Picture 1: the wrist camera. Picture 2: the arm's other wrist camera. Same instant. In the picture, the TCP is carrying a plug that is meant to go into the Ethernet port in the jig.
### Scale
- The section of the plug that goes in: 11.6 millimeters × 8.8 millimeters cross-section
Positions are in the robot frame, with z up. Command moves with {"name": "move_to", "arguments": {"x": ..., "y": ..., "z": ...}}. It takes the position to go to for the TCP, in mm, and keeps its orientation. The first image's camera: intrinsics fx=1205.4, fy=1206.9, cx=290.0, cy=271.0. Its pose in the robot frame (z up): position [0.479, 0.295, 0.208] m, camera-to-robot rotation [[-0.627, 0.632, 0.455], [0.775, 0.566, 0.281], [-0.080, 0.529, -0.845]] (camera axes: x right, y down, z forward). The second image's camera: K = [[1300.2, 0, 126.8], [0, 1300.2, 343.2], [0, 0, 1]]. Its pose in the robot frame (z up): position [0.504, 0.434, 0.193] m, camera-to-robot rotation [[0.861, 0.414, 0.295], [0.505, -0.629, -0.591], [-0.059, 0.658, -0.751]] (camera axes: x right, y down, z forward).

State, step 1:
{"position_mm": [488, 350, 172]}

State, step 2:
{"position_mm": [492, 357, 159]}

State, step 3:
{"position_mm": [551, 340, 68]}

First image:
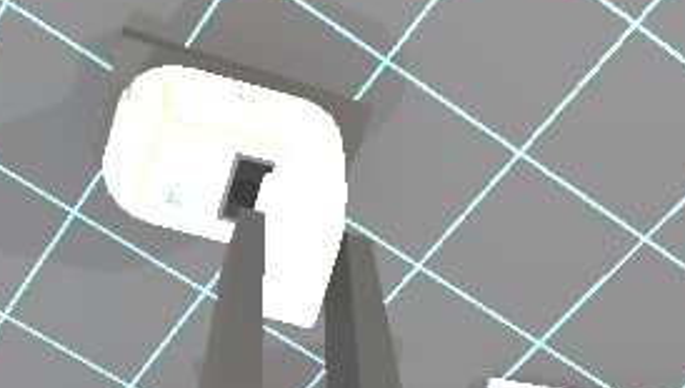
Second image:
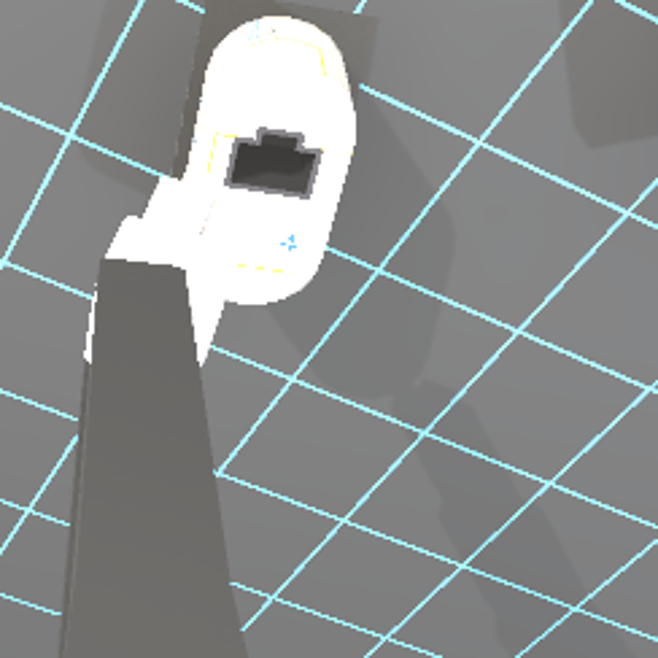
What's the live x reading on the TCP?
551 mm
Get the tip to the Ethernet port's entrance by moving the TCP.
{"name": "move_to", "arguments": {"x": 564, "y": 340, "z": 48}}
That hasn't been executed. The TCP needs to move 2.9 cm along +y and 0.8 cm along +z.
{"name": "move_to", "arguments": {"x": 551, "y": 369, "z": 76}}
